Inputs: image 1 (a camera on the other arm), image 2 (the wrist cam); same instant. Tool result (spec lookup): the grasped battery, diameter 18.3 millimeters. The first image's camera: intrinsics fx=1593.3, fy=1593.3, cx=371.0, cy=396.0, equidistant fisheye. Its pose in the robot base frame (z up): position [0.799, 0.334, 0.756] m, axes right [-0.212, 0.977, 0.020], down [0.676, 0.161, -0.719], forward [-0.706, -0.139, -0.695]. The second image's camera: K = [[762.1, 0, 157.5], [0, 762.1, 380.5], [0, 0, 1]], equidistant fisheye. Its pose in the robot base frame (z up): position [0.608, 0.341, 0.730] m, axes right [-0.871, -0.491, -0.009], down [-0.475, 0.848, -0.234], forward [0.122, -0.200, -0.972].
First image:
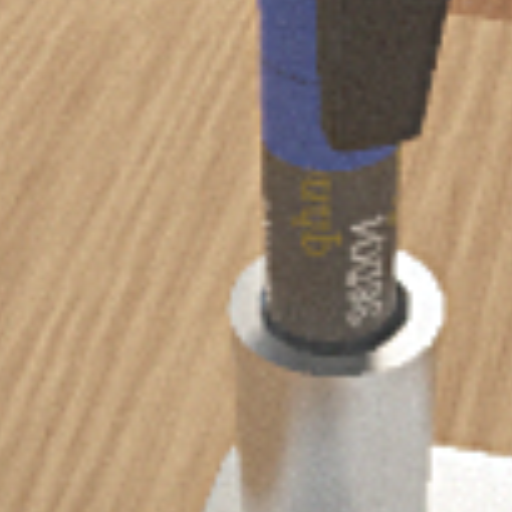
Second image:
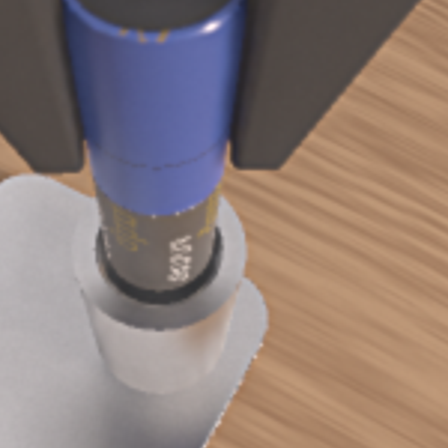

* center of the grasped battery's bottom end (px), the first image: (330, 299)
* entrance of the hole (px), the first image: (335, 304)
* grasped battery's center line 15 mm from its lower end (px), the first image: (331, 213)
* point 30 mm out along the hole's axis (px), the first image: (336, 127)
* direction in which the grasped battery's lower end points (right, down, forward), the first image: [-0.02, 0.72, 0.69]
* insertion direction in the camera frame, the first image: [-0.02, 0.72, 0.69]
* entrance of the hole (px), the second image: (159, 247)
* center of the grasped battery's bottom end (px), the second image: (159, 241)
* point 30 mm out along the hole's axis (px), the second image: (157, 159)
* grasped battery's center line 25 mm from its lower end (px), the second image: (157, 168)
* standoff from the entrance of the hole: 0.1 cm
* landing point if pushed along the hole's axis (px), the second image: (159, 243)
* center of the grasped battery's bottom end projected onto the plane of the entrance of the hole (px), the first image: (330, 305)
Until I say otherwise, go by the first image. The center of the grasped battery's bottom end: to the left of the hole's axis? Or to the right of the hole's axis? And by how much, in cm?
0.1 cm left
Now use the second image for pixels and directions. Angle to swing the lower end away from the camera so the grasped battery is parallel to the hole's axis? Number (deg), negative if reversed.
0
